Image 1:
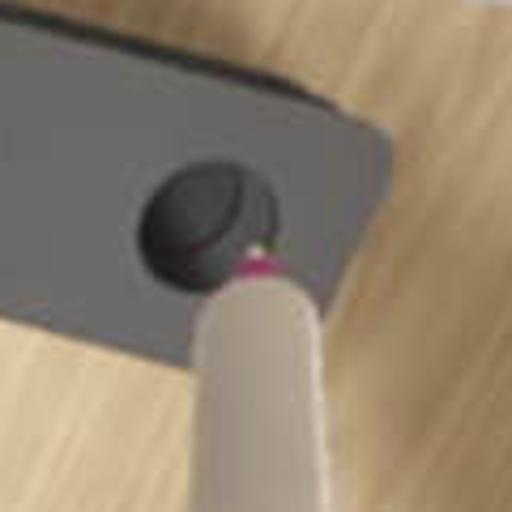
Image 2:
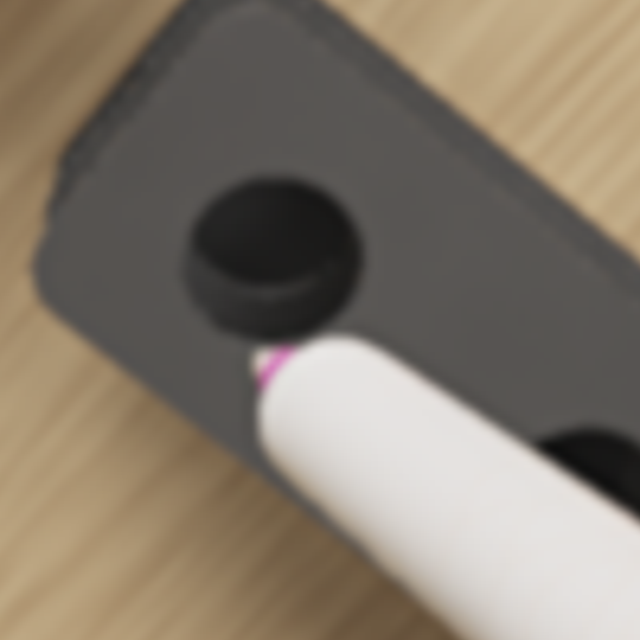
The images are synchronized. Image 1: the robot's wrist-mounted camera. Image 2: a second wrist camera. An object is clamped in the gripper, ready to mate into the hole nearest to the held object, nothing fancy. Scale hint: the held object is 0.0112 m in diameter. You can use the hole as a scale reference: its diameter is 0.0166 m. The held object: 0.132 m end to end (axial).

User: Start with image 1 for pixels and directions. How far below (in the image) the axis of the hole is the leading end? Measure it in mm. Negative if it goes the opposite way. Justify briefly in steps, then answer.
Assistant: Leading end at (255, 251), hole at (206, 228)
Gap along the axis ≈ 22.2 mm
Pushed straight in, it lands at (212, 208)
Its miss has a component of 20.1 px up in the image
Scale that way ≈ 8.36 px/mm
Offset = 20.1 / 8.36 = 2.4 mm
Answer: -2.4
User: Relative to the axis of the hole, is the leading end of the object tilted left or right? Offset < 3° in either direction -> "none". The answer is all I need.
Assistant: right
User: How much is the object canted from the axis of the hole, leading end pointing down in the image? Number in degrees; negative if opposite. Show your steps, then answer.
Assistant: Leading end at (255, 251)
30 mm back along its center line: (255, 377)
If it were straight, that would be at (331, 327)
The difference has a component of 56.7 px down in the image
At about 10.46 px/mm, that's 56.7 / 10.46 = 5.4 mm
Its tail end leans asin(5.4 / 30) = 10° that way, so its leading end points up in the image
Answer: -10
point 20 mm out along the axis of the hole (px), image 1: (244, 268)
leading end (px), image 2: (265, 361)
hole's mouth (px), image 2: (274, 265)
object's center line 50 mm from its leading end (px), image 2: (480, 530)
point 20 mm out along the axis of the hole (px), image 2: (280, 329)
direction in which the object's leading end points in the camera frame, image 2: [-0.21, -0.27, 0.94]
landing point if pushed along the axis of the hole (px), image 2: (259, 287)
